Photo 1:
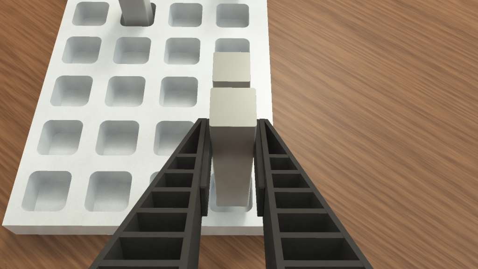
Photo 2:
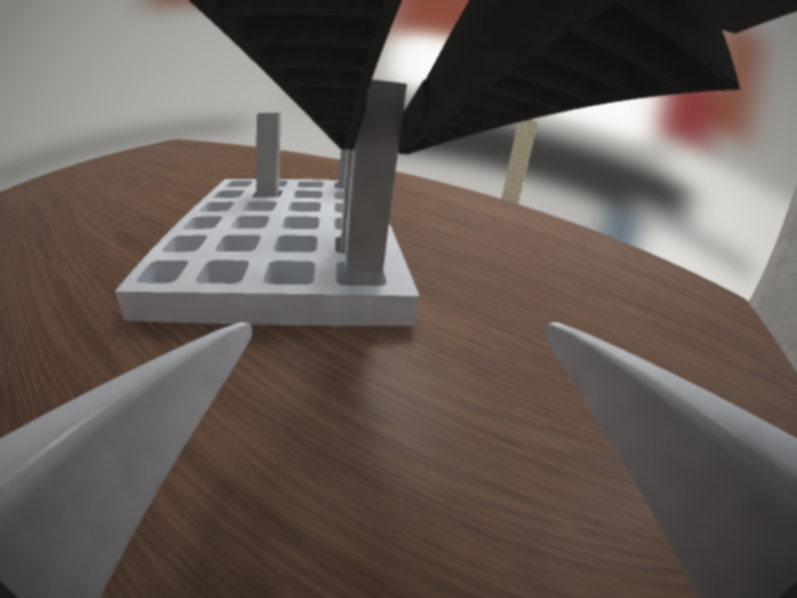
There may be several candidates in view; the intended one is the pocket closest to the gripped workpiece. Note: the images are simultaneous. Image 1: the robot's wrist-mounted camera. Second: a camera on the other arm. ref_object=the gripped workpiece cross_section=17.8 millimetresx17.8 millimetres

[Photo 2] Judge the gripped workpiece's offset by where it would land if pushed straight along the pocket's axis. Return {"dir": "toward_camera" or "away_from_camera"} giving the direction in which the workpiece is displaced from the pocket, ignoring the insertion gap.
{"dir": "toward_camera"}

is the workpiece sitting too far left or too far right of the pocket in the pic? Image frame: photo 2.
too far right
